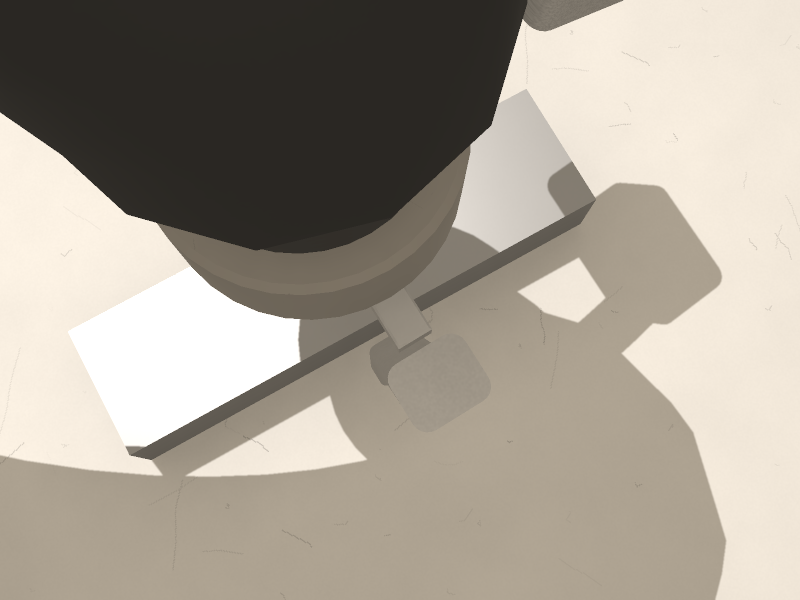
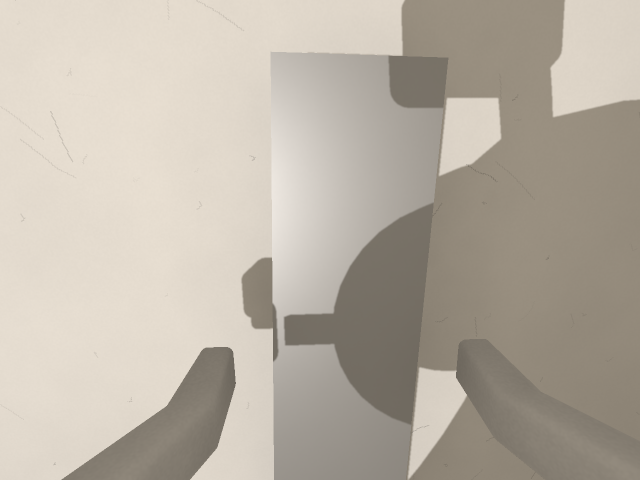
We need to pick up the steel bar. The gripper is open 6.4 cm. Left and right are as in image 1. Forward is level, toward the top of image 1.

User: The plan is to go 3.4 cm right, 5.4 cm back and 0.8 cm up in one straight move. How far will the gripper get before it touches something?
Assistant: All the way
